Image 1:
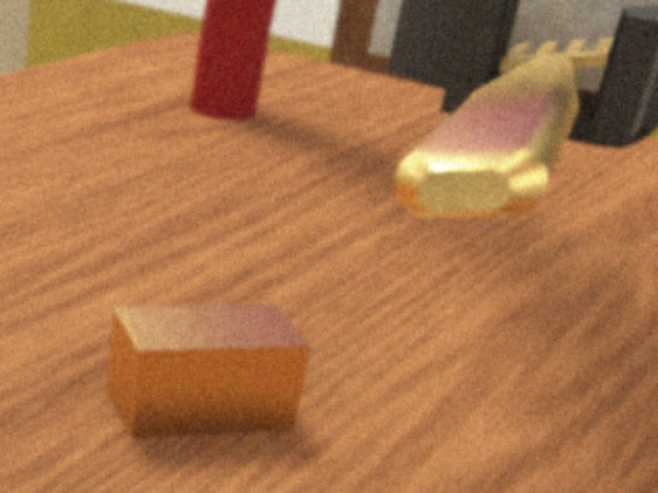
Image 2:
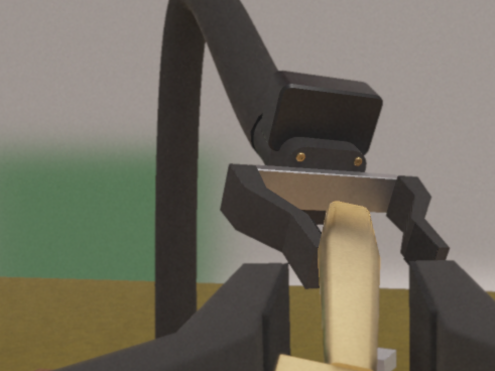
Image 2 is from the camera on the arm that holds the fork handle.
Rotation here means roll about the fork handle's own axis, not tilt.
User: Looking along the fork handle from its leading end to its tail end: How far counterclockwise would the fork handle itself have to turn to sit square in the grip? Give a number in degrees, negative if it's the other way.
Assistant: -13
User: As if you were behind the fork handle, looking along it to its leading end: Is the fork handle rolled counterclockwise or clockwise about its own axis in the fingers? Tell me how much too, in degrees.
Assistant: Clockwise, 13 degrees
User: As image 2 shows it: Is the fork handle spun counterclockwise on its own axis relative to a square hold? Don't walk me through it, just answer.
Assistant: No
